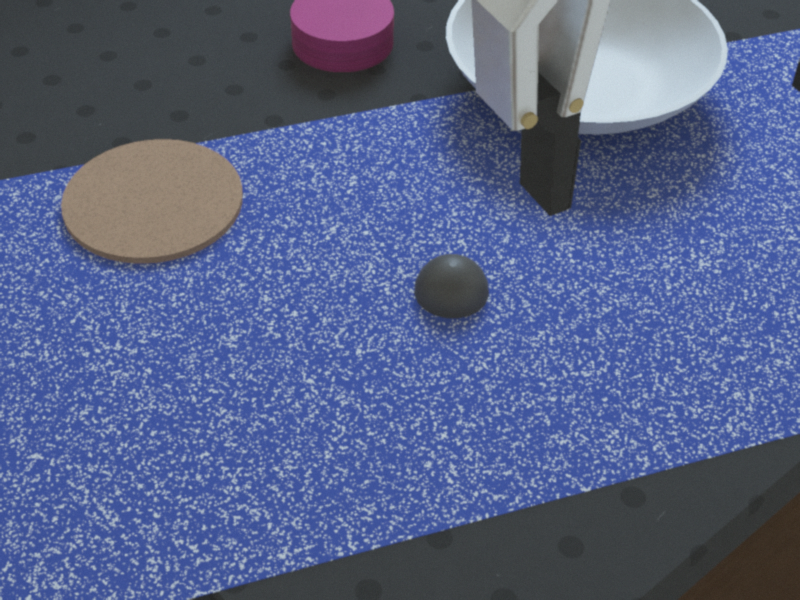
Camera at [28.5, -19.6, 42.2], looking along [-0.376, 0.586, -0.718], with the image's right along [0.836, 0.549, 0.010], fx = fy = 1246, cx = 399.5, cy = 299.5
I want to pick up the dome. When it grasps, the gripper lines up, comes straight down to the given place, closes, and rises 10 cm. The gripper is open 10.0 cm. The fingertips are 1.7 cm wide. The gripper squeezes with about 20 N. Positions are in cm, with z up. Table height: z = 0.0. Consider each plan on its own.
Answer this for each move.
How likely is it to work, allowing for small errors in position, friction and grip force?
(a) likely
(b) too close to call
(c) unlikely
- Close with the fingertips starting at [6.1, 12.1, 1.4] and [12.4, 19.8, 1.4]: c
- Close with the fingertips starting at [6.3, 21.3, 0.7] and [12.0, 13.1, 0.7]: b
